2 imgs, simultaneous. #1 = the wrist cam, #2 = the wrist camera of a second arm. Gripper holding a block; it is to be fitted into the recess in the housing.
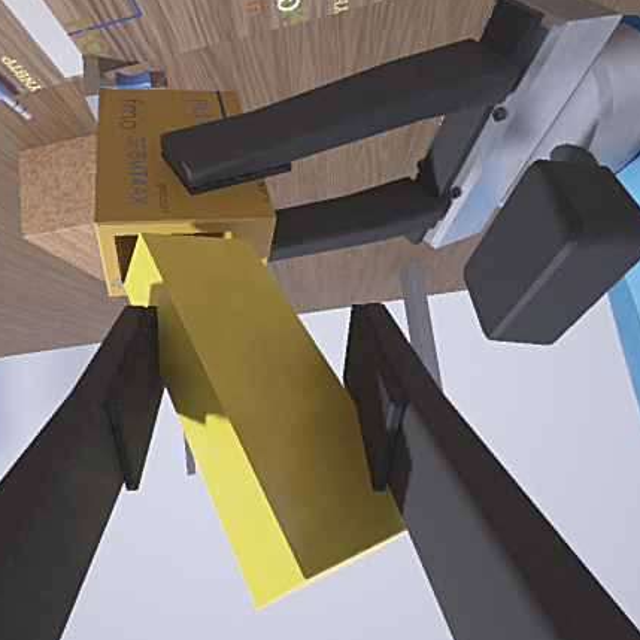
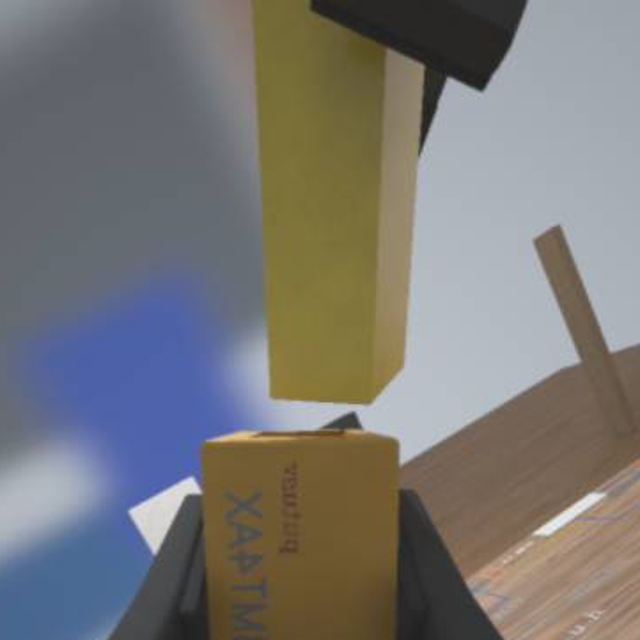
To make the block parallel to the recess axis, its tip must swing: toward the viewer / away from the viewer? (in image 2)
Toward

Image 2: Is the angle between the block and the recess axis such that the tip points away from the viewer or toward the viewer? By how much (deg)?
15.1° away

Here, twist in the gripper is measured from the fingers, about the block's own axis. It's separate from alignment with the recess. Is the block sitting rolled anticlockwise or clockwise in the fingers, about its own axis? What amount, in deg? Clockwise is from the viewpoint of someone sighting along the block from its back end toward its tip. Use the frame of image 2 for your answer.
27.1° clockwise

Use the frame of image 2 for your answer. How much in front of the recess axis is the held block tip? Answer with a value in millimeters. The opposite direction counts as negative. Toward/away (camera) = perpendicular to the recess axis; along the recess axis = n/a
2.1

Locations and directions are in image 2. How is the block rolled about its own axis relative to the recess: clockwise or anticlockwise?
Clockwise

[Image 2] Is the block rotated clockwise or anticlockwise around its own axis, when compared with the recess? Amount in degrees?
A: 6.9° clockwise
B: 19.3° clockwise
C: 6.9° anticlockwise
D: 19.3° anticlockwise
B

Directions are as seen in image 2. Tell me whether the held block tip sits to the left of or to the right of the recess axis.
Right
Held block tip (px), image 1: [187, 261]
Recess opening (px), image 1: [175, 258]
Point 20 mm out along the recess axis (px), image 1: [182, 311]
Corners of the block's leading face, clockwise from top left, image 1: [139, 231], [247, 239], [224, 284], [123, 284]
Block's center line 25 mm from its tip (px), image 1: [224, 331]
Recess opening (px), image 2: [303, 433]
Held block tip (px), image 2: [344, 382]
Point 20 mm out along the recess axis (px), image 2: [301, 322]
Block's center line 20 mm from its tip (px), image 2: [346, 260]
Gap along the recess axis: 9.1 mm
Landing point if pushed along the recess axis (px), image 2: [344, 432]
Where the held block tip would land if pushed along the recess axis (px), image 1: [184, 238]

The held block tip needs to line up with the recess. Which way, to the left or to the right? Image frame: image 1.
Left

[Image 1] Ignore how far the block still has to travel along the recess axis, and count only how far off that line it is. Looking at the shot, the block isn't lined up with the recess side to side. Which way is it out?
Right
